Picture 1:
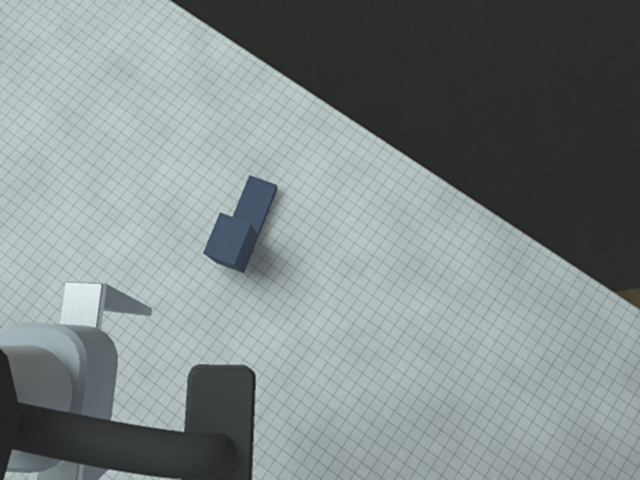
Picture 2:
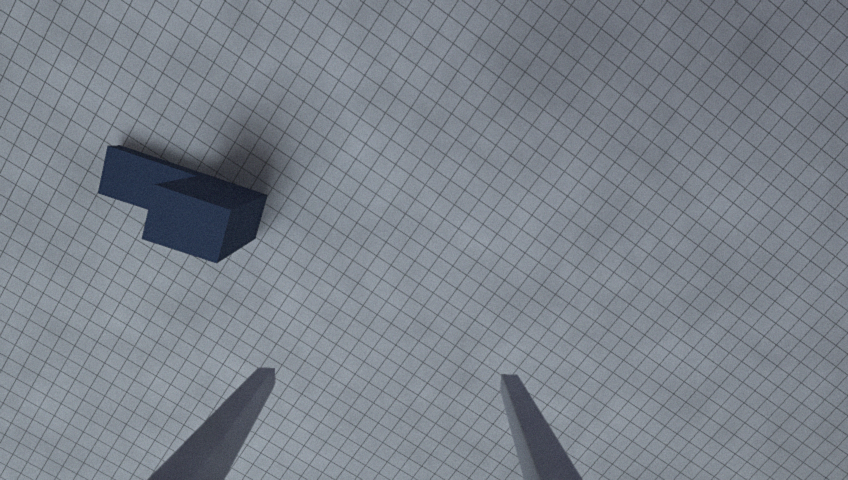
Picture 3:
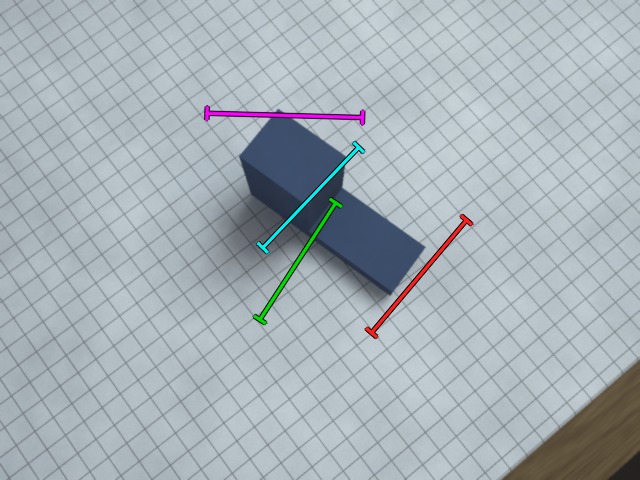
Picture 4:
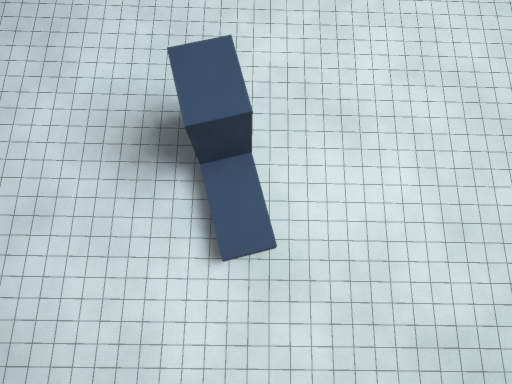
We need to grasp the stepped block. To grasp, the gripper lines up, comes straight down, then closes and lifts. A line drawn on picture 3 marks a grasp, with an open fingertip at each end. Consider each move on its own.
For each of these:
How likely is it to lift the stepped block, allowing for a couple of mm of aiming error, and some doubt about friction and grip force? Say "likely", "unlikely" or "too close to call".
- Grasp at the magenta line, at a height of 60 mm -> unlikely
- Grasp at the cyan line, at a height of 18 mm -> likely
